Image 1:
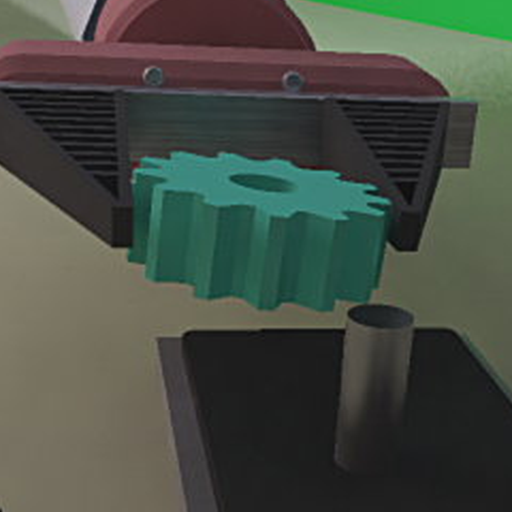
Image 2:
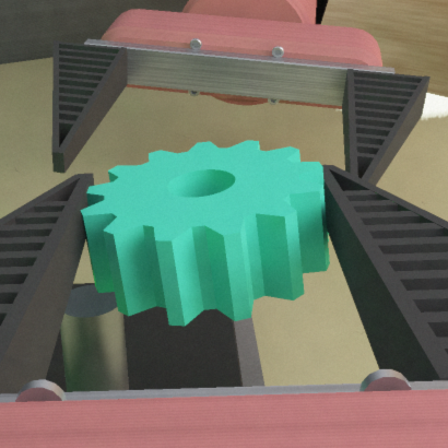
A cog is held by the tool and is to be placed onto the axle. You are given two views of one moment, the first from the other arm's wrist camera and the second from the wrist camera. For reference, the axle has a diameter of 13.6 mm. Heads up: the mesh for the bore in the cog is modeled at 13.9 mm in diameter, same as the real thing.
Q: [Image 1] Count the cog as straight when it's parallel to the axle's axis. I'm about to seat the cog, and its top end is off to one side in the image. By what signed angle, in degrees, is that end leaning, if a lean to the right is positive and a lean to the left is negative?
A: 5°

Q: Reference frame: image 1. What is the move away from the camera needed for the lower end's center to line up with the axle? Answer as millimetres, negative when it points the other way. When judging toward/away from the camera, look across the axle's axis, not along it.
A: 4

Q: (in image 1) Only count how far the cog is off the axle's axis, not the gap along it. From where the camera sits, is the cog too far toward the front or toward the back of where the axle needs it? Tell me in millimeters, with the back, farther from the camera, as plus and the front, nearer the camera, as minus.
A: -4 mm

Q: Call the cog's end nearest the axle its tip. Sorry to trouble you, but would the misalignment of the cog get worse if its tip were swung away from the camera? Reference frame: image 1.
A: No
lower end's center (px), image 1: (253, 268)
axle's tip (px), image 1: (380, 316)
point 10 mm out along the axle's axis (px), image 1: (385, 268)
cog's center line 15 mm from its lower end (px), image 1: (263, 192)
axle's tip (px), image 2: (90, 300)
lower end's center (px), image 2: (211, 257)
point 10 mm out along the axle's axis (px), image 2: (86, 257)
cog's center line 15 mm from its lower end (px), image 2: (202, 191)
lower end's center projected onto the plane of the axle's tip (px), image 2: (212, 298)
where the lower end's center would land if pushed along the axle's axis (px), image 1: (251, 314)
